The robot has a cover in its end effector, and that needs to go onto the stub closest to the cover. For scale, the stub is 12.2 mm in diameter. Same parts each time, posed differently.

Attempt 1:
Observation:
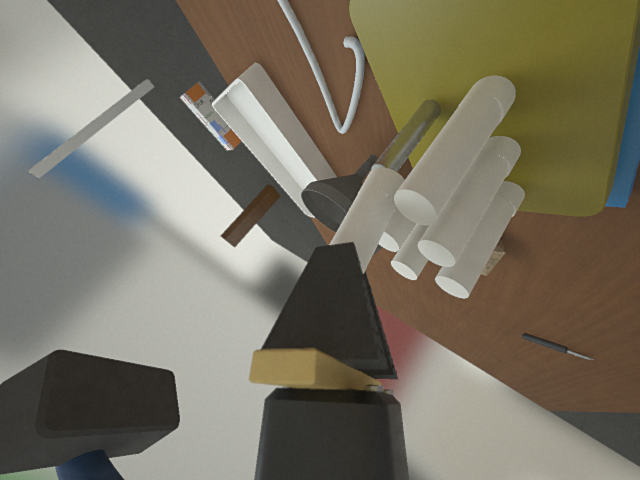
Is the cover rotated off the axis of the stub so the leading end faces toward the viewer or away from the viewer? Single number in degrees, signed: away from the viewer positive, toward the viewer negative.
3
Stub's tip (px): (381, 173)
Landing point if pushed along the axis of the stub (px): (391, 176)

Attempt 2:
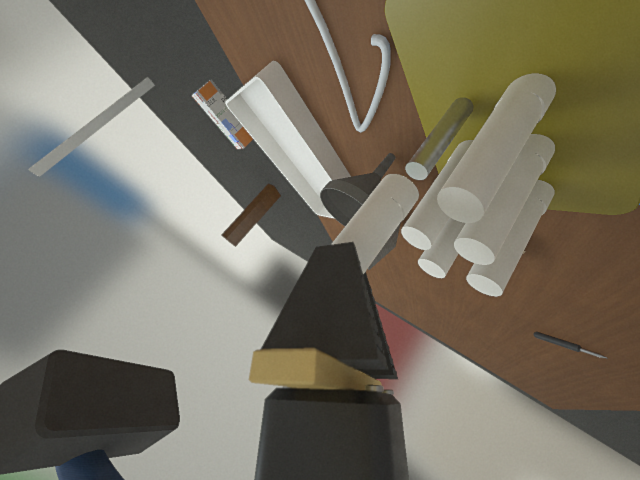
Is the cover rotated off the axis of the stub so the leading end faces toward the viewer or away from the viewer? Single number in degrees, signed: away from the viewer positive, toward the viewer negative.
2
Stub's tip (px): (416, 171)
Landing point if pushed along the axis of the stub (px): (415, 168)

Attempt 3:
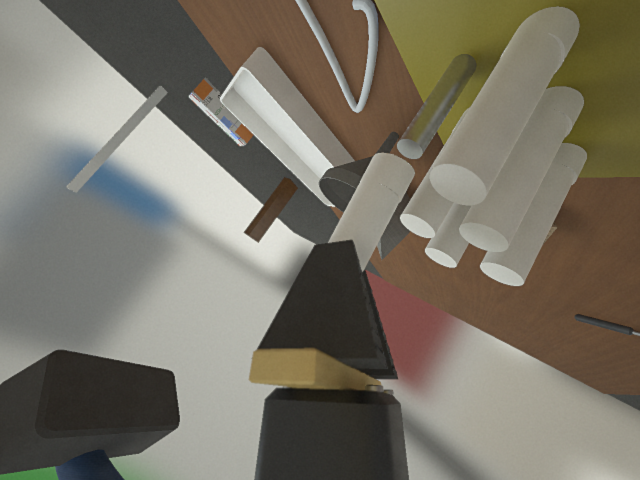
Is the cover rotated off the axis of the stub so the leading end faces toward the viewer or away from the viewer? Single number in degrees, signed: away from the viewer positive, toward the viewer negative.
-8
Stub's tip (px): (409, 149)
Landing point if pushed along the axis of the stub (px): (404, 148)

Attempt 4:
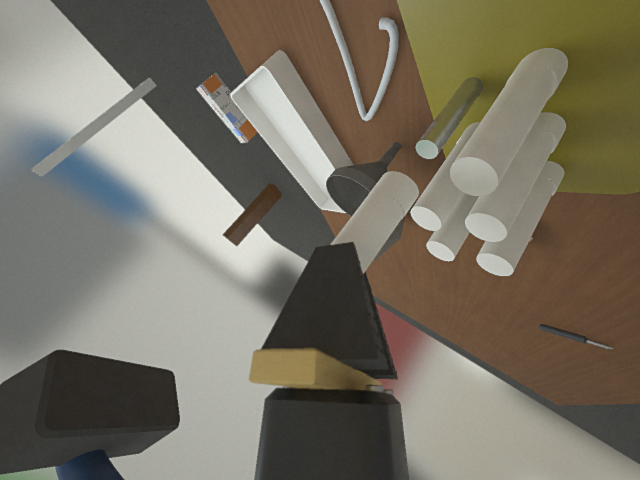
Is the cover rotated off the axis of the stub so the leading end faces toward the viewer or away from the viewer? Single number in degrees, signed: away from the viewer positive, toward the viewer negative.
0
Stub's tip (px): (426, 149)
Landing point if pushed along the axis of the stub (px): (426, 149)

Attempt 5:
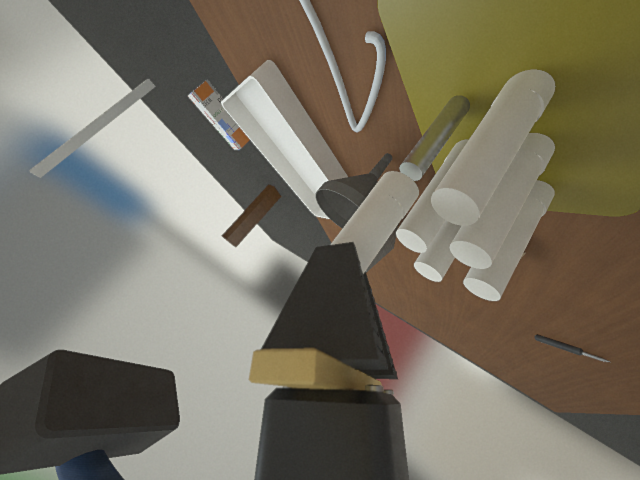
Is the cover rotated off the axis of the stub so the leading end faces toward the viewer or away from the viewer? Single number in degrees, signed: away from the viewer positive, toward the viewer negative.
0
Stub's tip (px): (410, 171)
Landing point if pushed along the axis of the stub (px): (410, 171)

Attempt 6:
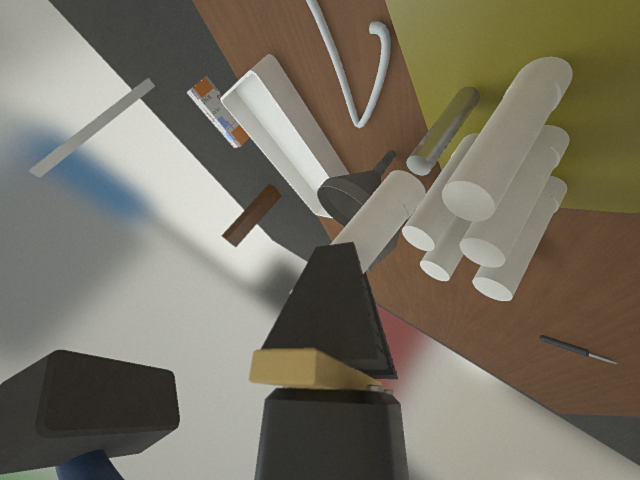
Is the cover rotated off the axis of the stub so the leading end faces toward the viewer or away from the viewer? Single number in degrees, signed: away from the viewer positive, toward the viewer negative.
-4
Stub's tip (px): (418, 165)
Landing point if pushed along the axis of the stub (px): (418, 169)
